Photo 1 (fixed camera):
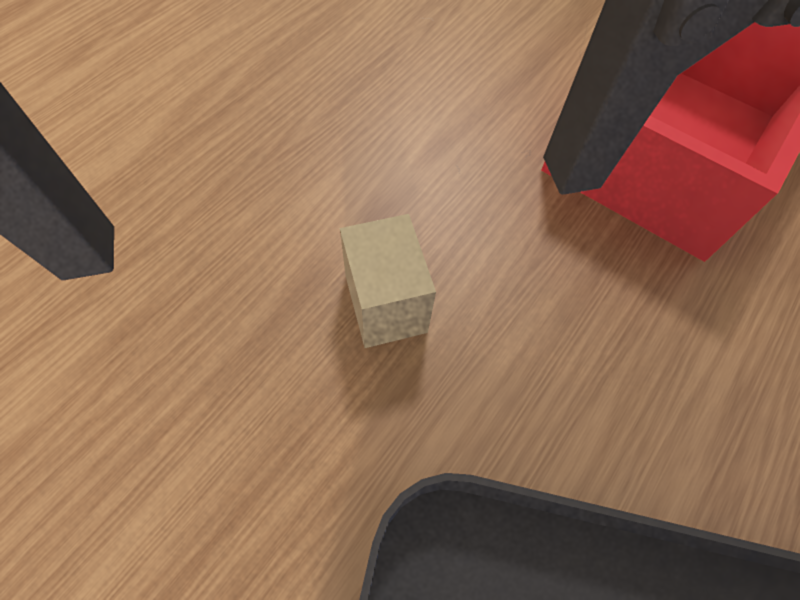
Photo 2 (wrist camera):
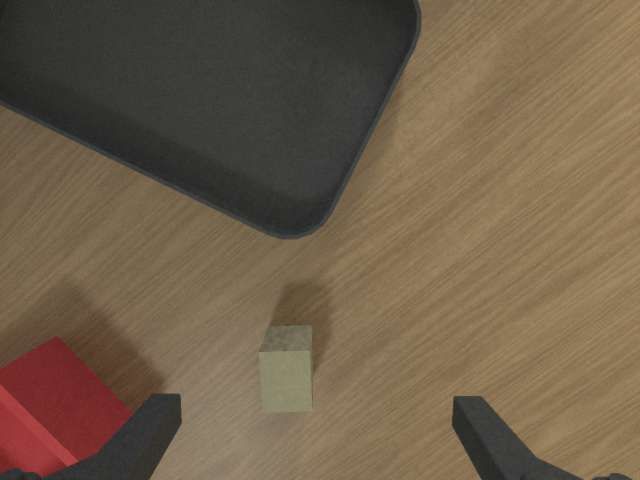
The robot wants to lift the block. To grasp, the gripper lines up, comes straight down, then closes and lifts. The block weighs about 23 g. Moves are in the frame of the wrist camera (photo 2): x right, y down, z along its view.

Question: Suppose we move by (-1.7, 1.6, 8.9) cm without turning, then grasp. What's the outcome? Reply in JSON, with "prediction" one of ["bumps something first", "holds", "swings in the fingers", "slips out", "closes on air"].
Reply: {"prediction": "holds"}

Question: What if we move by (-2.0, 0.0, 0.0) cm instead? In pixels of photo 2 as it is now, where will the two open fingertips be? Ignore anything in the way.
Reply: (110, 409) and (381, 411)

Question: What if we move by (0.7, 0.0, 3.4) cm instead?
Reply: (233, 369) and (440, 370)

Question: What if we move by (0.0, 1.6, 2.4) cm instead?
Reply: (206, 424) and (428, 426)

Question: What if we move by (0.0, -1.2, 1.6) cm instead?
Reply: (199, 351) and (435, 353)

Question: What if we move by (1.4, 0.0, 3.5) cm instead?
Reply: (252, 367) and (457, 369)

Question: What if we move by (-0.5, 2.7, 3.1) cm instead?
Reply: (197, 446) and (408, 447)

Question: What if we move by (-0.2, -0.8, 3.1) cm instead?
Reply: (207, 348) and (417, 350)

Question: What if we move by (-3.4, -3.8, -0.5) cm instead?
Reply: (47, 275) and (332, 278)
